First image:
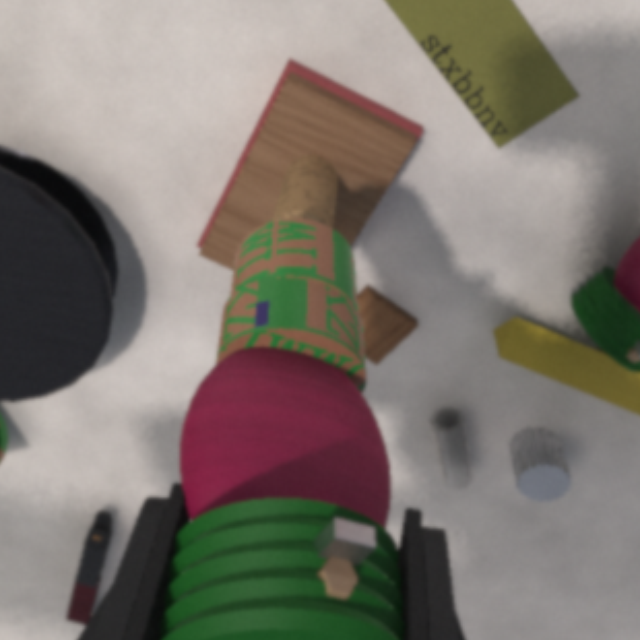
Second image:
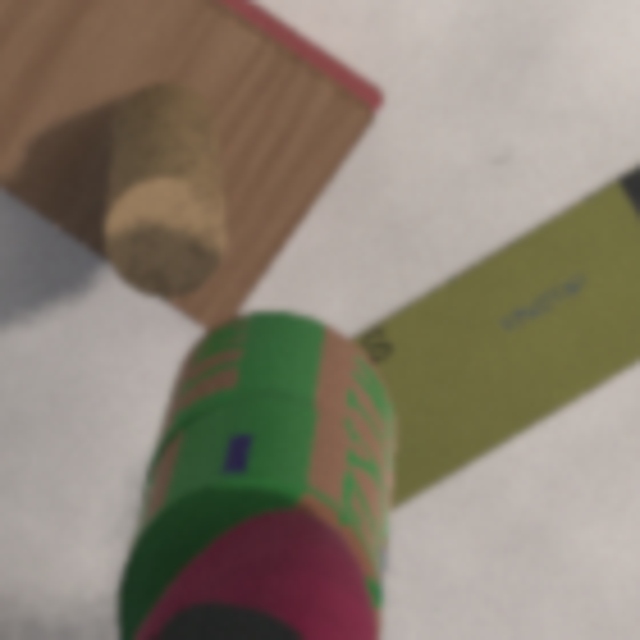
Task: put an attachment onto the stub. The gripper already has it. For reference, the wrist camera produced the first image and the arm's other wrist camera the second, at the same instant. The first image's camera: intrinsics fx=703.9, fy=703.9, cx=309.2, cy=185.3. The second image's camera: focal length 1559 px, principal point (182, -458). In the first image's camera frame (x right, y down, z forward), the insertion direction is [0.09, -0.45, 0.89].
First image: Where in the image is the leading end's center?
(294, 264)
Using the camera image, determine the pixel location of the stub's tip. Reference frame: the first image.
(300, 237)
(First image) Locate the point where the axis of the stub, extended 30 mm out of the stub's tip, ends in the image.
(285, 313)
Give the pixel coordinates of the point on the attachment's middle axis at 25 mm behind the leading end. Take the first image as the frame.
(291, 367)
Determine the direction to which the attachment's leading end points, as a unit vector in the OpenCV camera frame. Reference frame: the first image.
[0.00, -0.60, 0.80]
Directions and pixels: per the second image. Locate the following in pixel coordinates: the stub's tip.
(165, 238)
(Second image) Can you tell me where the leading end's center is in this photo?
(282, 417)
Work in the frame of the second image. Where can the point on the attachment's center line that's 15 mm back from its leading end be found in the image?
(264, 517)
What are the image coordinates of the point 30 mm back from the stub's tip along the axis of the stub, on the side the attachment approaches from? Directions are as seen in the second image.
(164, 373)
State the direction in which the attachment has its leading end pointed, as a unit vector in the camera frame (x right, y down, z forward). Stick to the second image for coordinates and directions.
[0.17, -0.08, 0.98]
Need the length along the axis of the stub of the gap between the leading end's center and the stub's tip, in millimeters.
31.0
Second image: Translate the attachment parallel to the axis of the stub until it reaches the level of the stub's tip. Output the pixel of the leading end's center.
(264, 270)
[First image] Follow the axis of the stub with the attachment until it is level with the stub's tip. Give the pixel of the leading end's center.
(309, 191)
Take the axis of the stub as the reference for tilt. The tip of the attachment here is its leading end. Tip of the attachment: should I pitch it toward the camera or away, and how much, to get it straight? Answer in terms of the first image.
Away, 9°
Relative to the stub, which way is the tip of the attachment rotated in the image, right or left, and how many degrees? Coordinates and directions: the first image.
Left, 6 degrees
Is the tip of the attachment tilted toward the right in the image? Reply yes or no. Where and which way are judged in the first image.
no
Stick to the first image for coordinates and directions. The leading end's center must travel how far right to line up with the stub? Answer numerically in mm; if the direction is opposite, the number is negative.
0.0
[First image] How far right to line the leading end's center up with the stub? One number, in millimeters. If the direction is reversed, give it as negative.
0.0
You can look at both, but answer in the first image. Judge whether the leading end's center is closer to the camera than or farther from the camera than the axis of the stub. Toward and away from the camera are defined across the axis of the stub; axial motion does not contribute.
closer
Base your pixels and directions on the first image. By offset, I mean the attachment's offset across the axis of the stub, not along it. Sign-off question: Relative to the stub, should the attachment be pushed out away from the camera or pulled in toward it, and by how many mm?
Out away from the camera, 12.8 mm
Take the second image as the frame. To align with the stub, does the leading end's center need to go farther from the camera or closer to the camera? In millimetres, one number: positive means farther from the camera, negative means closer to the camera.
-4.8
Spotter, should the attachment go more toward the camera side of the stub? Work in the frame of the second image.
Yes
